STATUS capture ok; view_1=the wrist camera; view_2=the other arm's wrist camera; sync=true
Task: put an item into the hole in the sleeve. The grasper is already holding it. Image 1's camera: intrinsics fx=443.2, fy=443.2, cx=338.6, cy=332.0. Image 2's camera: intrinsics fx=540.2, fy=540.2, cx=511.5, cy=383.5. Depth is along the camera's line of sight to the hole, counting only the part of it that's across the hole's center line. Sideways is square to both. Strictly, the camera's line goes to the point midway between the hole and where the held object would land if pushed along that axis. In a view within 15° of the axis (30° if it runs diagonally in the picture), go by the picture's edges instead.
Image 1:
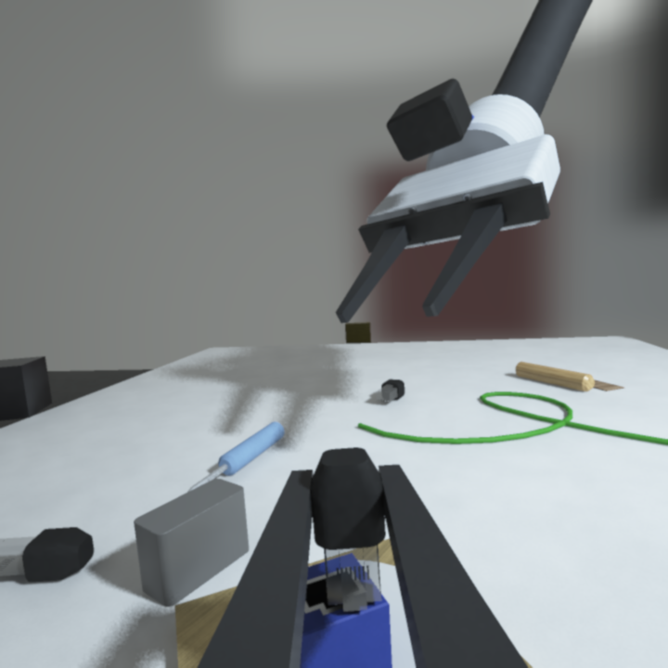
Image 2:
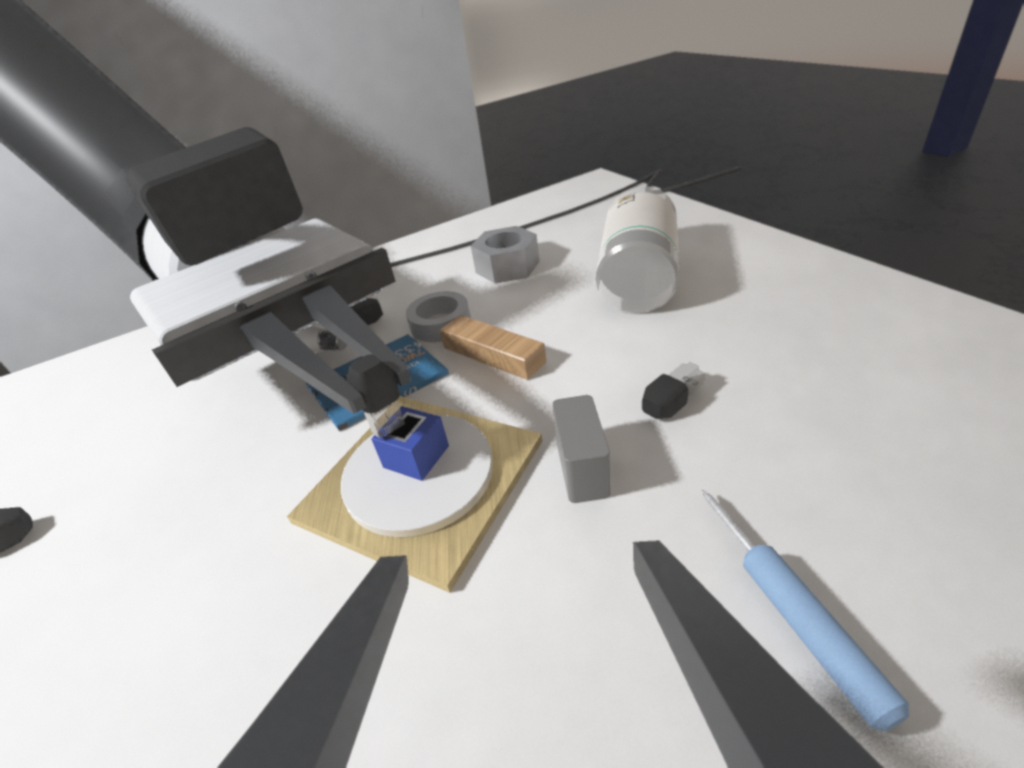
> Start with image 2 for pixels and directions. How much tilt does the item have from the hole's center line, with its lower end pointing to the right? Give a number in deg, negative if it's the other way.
-0.8

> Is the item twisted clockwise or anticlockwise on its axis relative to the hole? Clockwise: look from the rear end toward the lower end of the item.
clockwise

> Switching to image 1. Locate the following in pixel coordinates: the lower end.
[354, 592]

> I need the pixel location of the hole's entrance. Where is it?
[329, 588]

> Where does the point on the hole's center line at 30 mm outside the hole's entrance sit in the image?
[321, 465]

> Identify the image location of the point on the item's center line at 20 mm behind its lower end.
[348, 509]

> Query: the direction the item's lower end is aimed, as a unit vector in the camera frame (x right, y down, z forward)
[0.07, 0.99, 0.14]

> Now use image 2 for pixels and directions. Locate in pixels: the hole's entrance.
[406, 426]

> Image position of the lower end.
[388, 427]

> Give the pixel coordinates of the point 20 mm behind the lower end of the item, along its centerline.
[374, 389]

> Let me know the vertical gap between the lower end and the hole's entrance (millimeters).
1.3

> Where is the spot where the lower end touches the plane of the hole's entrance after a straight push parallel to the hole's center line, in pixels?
[389, 430]

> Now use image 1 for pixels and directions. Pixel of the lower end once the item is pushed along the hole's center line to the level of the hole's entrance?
[354, 598]

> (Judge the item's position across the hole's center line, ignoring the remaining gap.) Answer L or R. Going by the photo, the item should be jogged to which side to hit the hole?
L

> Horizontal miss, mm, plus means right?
5.7 mm
